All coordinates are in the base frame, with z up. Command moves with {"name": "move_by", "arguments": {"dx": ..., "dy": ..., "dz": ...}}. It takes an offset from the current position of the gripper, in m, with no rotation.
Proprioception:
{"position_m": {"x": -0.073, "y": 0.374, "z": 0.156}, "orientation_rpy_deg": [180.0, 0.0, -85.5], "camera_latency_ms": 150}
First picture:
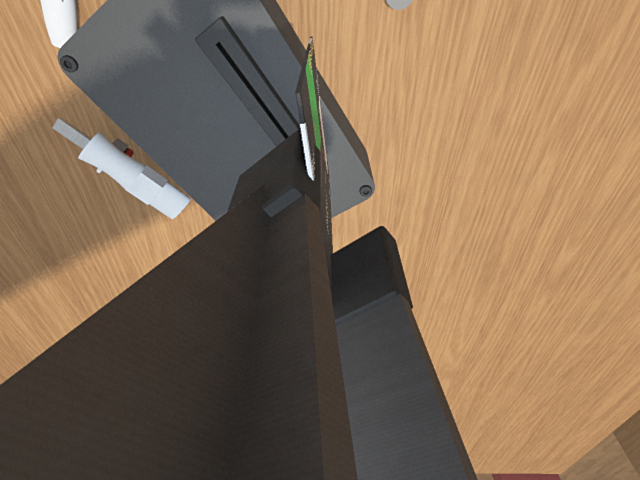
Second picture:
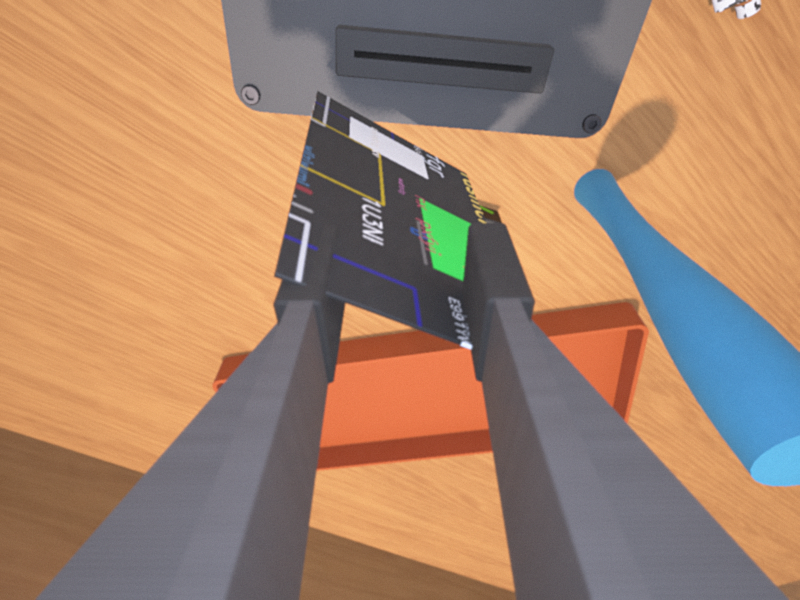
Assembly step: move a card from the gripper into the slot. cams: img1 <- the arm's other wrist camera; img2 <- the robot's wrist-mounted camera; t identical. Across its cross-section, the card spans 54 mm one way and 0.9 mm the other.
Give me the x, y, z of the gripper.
{"x": -0.073, "y": 0.374, "z": 0.156}
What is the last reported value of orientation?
[180.0, 0.0, -85.5]
